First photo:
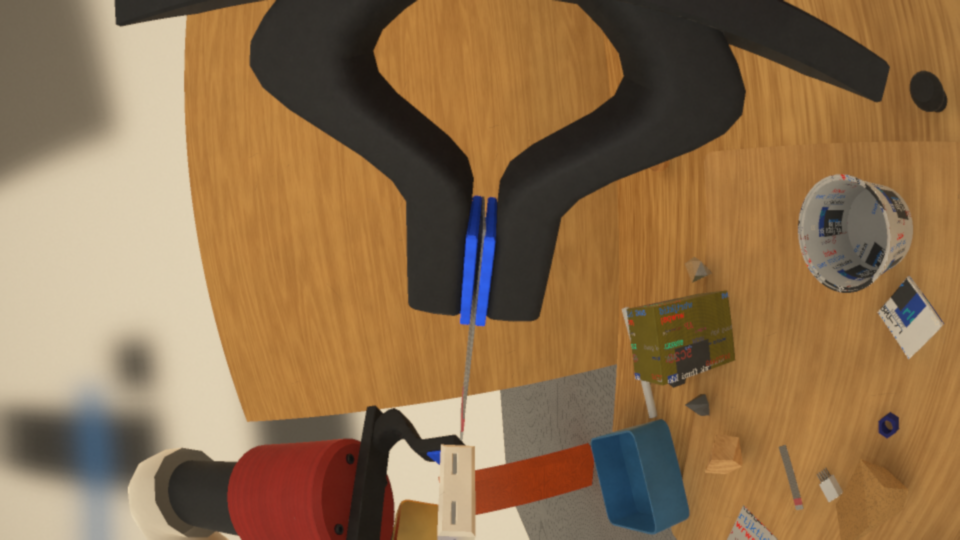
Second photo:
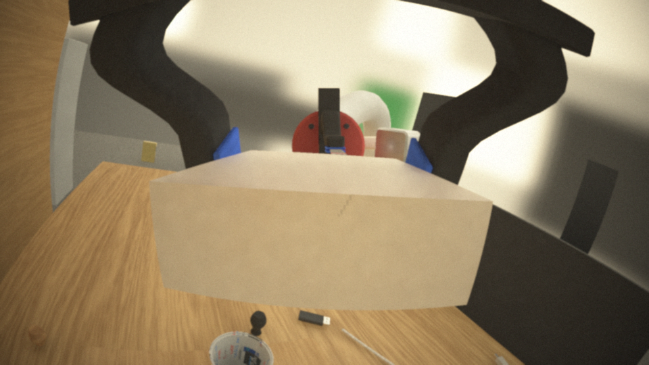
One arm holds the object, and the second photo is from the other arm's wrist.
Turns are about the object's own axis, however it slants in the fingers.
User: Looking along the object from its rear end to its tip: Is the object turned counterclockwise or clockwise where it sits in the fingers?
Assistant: counterclockwise
